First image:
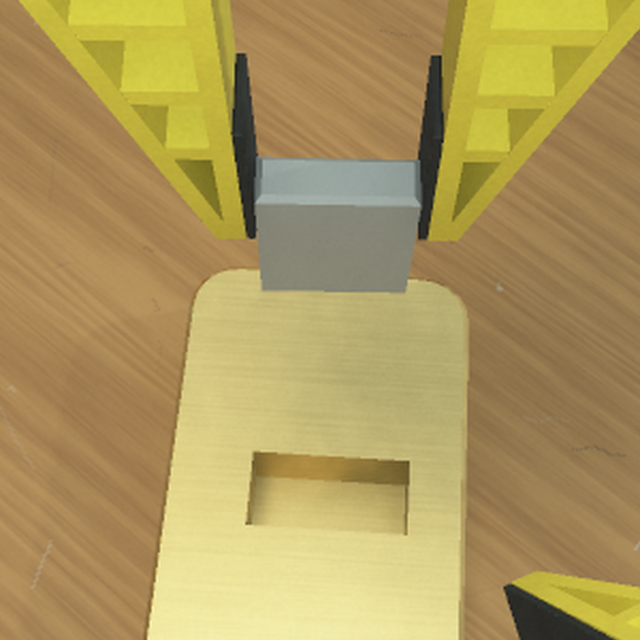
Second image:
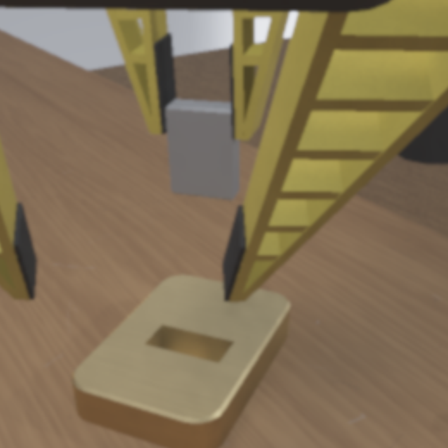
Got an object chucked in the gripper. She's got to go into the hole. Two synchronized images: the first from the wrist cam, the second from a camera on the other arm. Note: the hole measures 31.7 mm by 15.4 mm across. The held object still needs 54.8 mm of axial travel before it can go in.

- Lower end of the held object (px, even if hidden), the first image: x=333, y=273
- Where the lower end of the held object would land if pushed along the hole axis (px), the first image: x=331, y=406
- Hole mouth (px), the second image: x=189, y=342
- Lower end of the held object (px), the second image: x=205, y=193
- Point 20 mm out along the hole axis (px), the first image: x=329, y=455
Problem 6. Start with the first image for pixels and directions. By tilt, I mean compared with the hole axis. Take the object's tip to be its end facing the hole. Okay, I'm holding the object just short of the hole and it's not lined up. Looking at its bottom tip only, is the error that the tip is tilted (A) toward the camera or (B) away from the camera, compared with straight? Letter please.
B
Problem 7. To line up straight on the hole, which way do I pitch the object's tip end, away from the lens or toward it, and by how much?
Toward the lens, 6°
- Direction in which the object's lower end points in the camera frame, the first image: [-0.03, 0.40, 0.92]
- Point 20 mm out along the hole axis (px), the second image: x=187, y=299
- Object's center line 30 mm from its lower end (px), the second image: x=202, y=113
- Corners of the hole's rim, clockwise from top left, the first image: x=253, y=451, x=410, y=461, x=407, y=535, x=245, y=524
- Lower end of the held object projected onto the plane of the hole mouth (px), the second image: x=206, y=319
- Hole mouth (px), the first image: x=328, y=492
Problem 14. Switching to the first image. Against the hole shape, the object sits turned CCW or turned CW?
CCW
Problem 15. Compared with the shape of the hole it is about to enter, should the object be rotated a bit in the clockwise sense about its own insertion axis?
Yes
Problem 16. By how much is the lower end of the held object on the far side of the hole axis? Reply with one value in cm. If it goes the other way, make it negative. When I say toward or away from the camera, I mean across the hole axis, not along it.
1.9
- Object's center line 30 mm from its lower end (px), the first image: x=337, y=189
